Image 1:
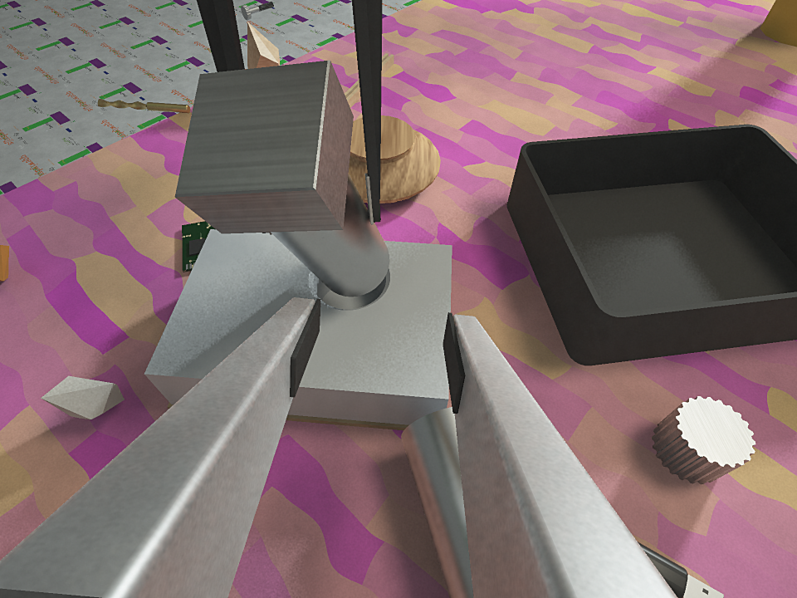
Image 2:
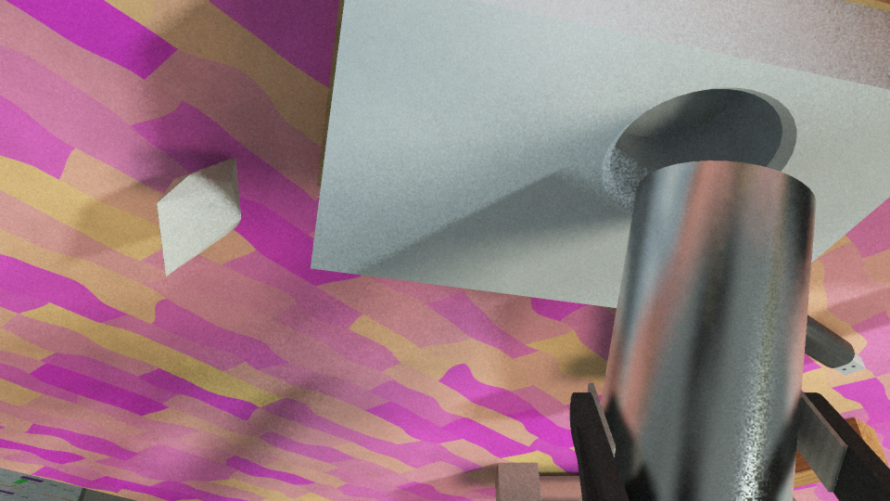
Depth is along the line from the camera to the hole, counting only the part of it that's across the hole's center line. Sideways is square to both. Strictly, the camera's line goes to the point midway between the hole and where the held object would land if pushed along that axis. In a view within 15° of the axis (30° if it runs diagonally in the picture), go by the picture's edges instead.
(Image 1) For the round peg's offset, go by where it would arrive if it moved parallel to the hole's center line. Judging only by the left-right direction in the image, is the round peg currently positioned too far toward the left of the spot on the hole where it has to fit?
No
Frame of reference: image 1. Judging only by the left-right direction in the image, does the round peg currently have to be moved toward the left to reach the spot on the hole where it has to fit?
Yes
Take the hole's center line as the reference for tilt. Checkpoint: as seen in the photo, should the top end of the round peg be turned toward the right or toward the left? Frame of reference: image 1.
right
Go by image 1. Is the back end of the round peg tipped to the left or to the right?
left
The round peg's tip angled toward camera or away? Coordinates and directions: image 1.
away
